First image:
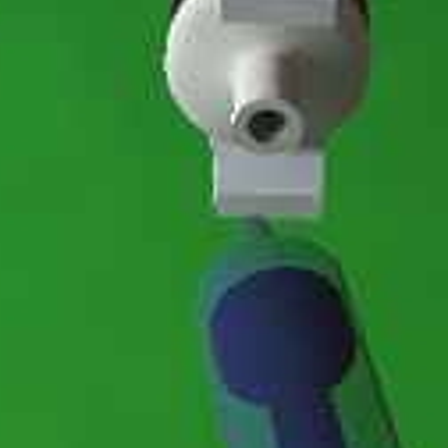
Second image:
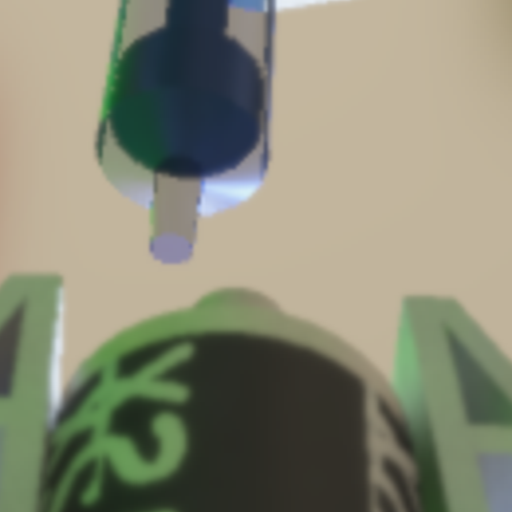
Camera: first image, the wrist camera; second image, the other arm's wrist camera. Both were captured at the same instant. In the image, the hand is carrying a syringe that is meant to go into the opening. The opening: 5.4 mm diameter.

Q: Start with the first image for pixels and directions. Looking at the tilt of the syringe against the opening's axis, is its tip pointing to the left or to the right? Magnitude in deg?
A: left, 10 degrees
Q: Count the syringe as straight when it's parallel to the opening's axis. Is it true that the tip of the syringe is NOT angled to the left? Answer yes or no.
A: no
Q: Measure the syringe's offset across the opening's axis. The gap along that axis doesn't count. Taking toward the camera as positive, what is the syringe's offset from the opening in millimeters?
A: -6 mm
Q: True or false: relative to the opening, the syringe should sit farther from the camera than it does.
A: False
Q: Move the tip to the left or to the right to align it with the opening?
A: right
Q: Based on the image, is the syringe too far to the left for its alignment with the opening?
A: Yes
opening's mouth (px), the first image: (268, 126)
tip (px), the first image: (253, 226)
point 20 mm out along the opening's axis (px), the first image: (267, 225)
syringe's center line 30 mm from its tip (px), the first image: (299, 401)
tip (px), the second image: (171, 249)
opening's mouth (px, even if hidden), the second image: (236, 329)
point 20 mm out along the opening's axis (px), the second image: (243, 193)
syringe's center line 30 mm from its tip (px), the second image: (194, 41)
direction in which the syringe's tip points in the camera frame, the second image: [-0.08, 0.53, -0.84]
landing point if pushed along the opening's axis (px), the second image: (161, 337)
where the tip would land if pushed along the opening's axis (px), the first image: (254, 166)
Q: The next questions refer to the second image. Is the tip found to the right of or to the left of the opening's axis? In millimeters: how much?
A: left, 6 mm
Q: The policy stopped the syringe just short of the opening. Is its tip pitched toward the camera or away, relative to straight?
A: Its tip is pitched away from the camera.
